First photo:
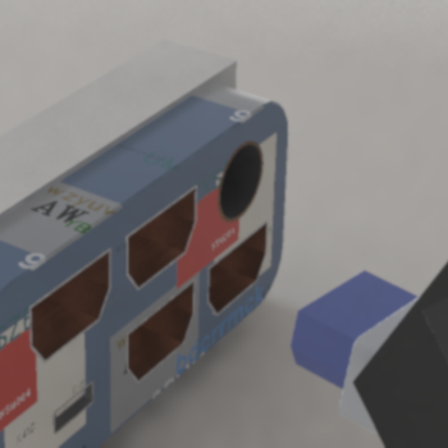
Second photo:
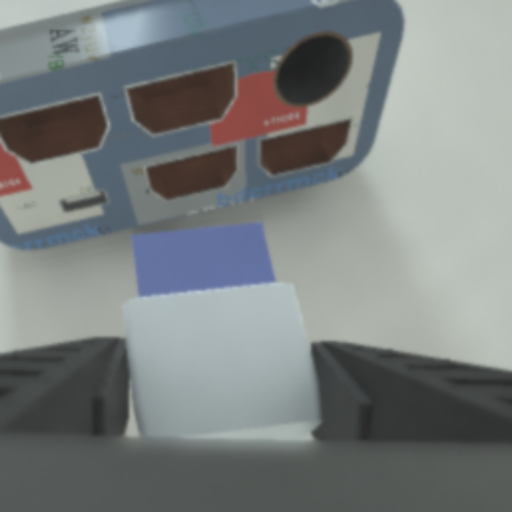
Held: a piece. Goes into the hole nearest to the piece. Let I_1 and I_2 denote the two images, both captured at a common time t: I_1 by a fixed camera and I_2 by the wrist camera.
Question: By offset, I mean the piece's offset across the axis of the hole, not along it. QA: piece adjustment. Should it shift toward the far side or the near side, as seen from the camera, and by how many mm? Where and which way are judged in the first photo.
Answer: Far side, 5.4 mm

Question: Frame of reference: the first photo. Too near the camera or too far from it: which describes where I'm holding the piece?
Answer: Too near the camera.

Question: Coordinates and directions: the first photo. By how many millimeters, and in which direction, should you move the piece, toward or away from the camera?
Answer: 5.4 mm away from the camera

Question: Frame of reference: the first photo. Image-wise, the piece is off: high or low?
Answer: Low

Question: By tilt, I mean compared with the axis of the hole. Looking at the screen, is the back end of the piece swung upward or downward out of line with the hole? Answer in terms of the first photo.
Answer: downward

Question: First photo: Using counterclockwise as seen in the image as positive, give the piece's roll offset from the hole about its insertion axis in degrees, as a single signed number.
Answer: -7

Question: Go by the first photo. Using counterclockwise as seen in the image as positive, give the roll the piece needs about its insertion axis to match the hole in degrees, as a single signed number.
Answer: 7
